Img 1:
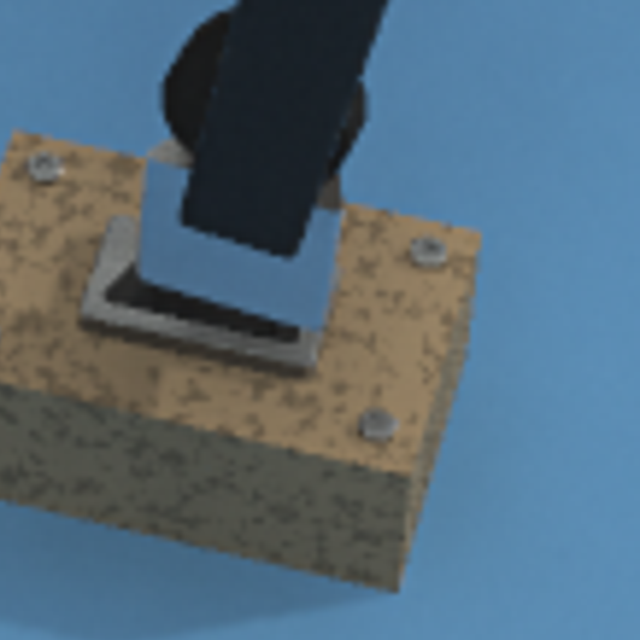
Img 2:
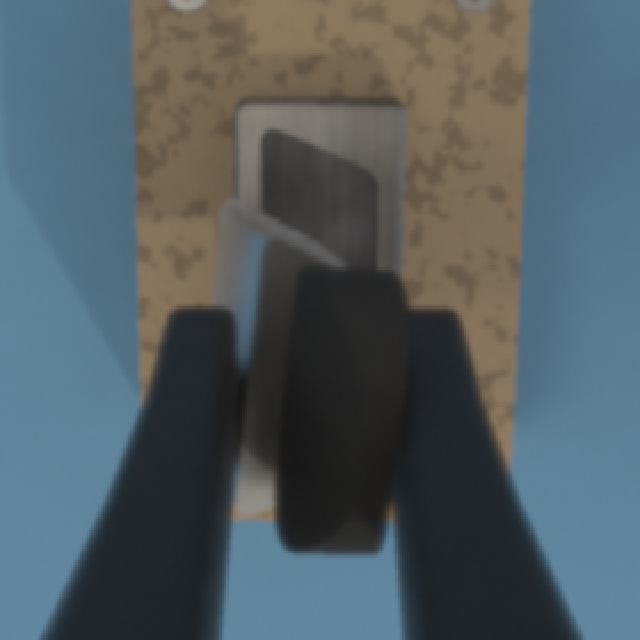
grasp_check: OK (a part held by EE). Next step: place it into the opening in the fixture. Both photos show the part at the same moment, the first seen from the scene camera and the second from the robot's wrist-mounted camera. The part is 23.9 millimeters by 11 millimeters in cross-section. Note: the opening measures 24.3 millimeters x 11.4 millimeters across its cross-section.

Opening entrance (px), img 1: (210, 287)
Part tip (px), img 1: (242, 280)
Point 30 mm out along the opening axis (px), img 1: (217, 132)
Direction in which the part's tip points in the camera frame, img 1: [-0.04, 0.76, 0.64]
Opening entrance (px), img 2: (318, 253)
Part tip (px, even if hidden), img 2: (265, 326)
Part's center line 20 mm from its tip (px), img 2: (317, 387)
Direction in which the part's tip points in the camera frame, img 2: [-0.21, -0.28, 0.94]
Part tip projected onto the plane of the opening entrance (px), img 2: (268, 302)
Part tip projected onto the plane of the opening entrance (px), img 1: (239, 327)
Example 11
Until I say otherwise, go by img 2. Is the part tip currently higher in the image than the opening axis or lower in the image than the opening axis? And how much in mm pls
5 mm lower
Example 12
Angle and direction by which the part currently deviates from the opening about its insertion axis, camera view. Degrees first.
6° clockwise
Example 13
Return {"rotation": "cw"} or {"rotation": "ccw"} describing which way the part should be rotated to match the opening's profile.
{"rotation": "ccw"}
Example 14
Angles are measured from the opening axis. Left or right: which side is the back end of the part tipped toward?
Right
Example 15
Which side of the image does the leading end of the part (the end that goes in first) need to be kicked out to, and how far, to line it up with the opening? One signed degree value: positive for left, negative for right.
-14°
